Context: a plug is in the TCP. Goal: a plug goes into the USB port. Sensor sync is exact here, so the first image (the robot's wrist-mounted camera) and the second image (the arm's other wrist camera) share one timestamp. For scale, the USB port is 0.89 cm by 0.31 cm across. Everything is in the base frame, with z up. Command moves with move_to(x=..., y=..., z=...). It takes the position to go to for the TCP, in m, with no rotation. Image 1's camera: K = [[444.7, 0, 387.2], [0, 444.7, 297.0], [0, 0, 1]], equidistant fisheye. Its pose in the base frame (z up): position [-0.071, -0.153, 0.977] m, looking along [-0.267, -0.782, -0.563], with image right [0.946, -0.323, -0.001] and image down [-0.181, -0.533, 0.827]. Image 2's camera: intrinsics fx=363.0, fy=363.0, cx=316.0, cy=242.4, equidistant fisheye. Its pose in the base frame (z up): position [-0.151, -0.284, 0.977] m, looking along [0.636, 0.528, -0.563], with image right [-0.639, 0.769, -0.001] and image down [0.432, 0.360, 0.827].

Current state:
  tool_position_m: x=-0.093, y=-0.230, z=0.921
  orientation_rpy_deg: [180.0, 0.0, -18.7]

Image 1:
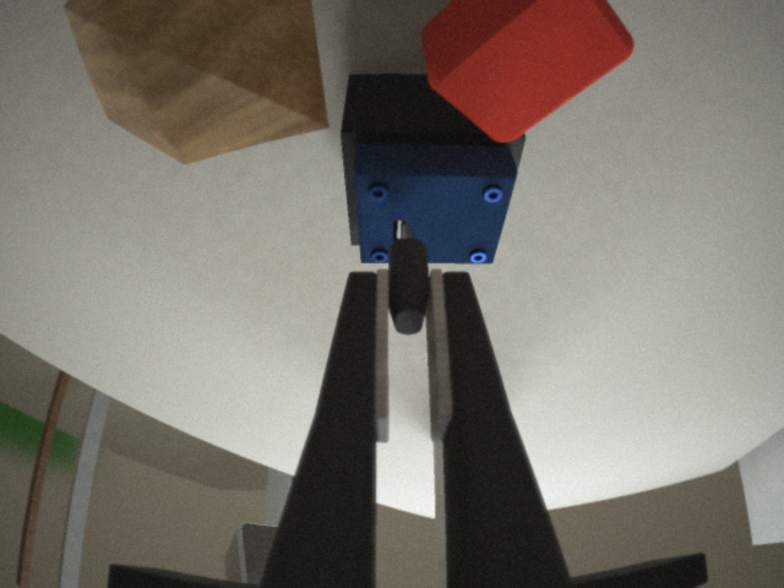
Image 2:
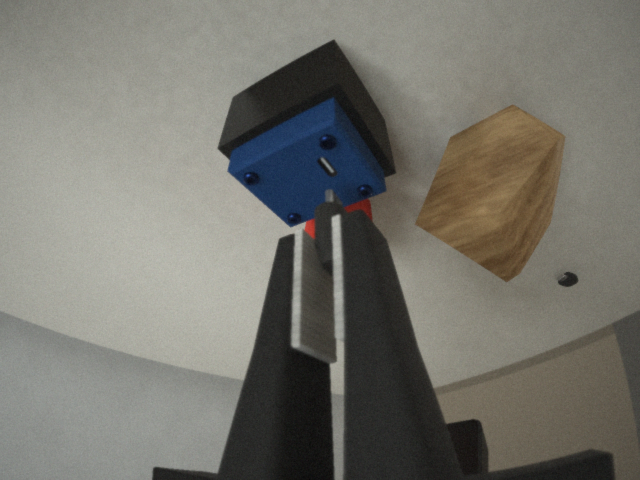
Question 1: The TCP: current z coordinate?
0.921 m
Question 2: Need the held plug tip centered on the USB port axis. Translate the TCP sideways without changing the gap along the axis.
move_to(x=-0.096, y=-0.235, z=0.921)
